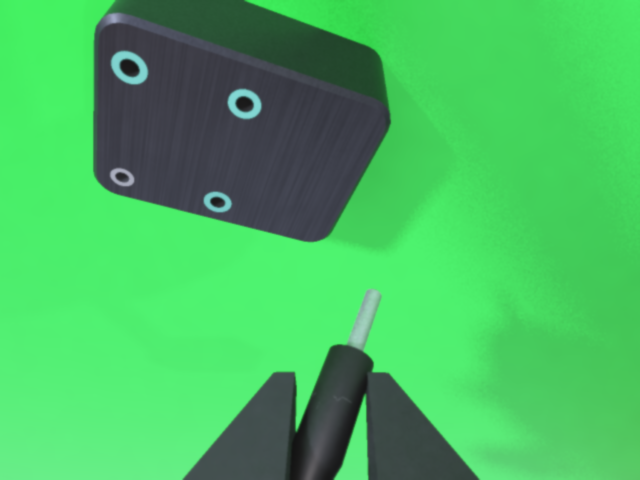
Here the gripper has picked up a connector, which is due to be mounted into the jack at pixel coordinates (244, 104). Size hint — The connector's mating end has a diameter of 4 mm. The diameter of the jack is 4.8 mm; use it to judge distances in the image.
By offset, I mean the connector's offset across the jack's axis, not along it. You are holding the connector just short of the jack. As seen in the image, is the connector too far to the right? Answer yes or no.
Yes

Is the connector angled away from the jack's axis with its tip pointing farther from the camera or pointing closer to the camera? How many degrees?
2° closer

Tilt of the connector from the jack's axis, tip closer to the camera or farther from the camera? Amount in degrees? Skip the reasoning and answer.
2° closer
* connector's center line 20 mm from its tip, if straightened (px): [380, 370]
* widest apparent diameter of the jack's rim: 19 px
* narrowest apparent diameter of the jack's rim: 16 px
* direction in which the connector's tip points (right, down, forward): [0.35, -0.70, 0.62]

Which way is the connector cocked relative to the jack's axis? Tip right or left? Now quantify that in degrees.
19° right

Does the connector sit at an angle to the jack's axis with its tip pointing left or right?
right
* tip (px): [374, 292]

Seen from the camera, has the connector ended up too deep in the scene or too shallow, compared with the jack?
Too deep

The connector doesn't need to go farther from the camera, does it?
No, it doesn't.
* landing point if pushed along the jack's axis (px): [366, 183]
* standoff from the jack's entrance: 39.1 mm
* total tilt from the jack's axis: 20°
